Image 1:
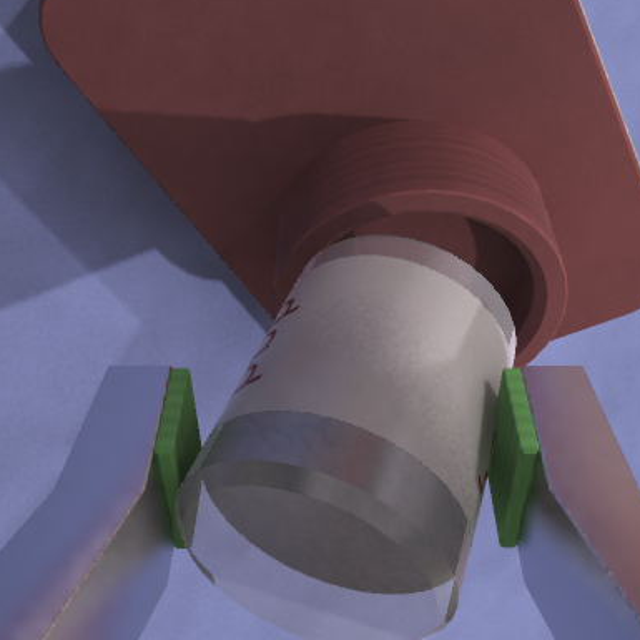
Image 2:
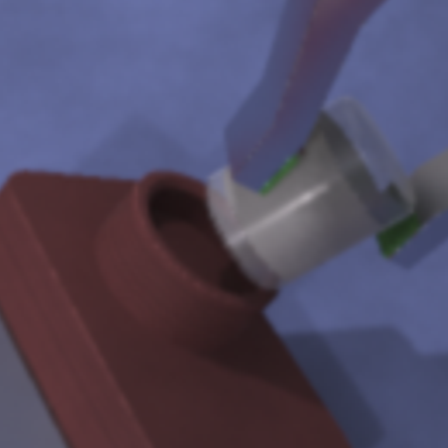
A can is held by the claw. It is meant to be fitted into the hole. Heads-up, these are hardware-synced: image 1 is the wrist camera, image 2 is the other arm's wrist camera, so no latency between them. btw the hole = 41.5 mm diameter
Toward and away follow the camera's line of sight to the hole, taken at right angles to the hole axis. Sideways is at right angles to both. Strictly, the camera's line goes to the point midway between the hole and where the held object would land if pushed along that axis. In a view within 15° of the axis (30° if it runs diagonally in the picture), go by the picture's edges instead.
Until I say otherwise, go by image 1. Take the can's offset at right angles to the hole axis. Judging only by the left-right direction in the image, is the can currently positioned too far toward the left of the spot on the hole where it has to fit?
Yes
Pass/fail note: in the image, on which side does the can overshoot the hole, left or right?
Left
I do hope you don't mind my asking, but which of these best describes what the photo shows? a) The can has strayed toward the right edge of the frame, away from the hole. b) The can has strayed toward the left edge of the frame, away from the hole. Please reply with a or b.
b
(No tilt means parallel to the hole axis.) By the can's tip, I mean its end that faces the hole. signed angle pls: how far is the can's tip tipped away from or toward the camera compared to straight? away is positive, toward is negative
+4°
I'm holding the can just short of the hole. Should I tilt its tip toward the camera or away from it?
Toward the camera.
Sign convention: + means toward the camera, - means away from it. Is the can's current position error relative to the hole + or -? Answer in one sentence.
The error is +.
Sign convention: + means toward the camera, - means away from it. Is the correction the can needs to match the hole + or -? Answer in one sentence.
The correction is -.
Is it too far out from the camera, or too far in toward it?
Too far in toward the camera, 6.2 mm.
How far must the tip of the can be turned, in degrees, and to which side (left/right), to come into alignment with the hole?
18 degrees, left
